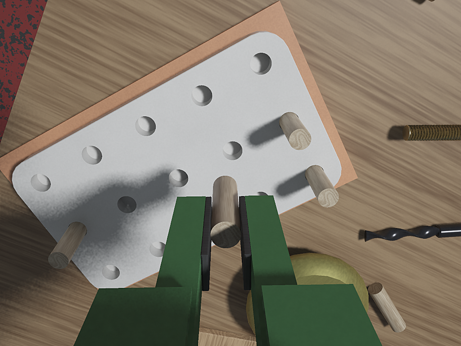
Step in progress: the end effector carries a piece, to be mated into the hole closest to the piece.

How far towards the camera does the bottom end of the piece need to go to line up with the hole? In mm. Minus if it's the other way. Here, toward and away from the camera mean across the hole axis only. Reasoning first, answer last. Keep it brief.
Tip at (225, 186), hole at (232, 150)
Gap along the axis ≈ 44.7 mm
Pushed straight in, it lands at (223, 147)
Its miss has a component of 3.7 px towards the camera
Scale that way ≈ 2.01 px/mm
Offset = 3.7 / 2.01 = 1.8 mm
Answer: -1.8
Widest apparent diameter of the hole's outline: 20 px
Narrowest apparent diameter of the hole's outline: 19 px
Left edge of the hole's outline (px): (222, 151)
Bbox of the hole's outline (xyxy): [222, 141, 242, 160]
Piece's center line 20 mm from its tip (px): (225, 211)
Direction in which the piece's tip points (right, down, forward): [-0.02, -0.38, 0.93]
